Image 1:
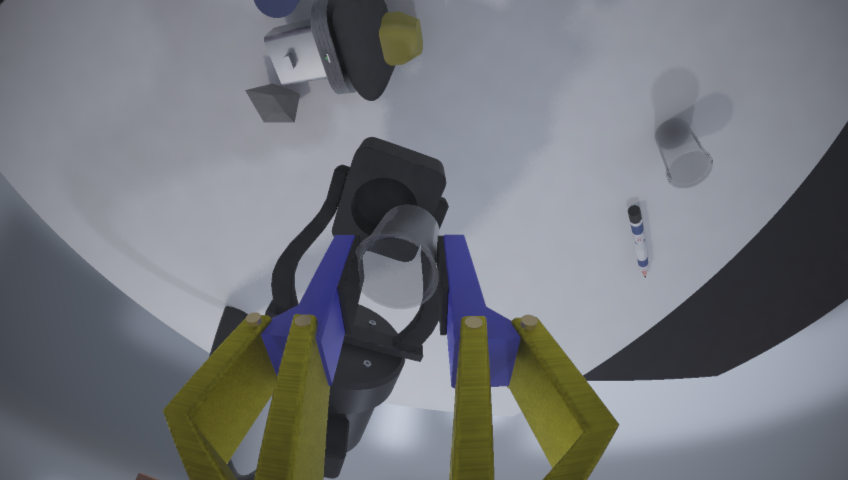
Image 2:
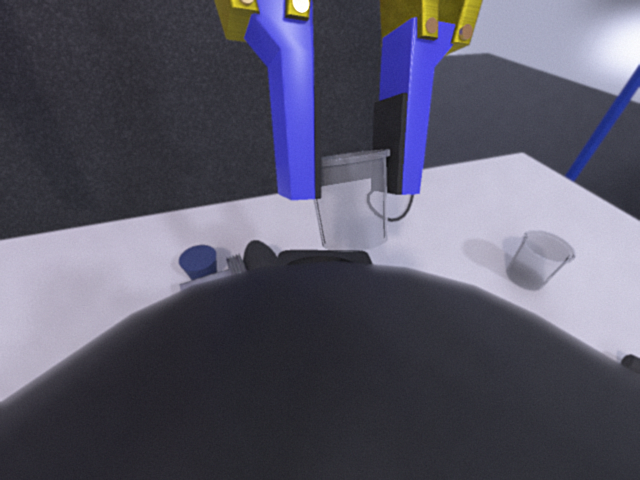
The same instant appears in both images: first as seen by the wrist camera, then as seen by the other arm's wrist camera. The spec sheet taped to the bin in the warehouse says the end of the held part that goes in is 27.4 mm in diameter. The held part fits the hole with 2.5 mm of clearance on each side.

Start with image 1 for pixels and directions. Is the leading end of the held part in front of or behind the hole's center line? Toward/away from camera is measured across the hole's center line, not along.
behind
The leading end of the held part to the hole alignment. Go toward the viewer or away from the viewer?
toward
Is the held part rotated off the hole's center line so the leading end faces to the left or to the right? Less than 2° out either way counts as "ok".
right
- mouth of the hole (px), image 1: (384, 209)
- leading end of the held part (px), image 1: (409, 232)
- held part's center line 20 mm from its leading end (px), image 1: (401, 254)
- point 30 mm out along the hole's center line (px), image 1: (377, 239)
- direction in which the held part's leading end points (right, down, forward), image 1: [0.13, -0.46, 0.88]
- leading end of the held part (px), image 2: (354, 240)
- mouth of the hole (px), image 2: (321, 267)
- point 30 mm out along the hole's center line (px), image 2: (321, 198)
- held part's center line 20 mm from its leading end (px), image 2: (349, 192)
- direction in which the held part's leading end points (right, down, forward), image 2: [0.14, 0.95, 0.29]
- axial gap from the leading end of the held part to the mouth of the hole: 0.013 m
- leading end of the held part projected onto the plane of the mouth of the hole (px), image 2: (353, 268)
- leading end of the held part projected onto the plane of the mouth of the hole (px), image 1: (410, 220)
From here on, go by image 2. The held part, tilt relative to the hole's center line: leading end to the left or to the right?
right
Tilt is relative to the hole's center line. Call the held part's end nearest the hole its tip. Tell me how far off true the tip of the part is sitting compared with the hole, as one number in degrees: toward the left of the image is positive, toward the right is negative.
-8°
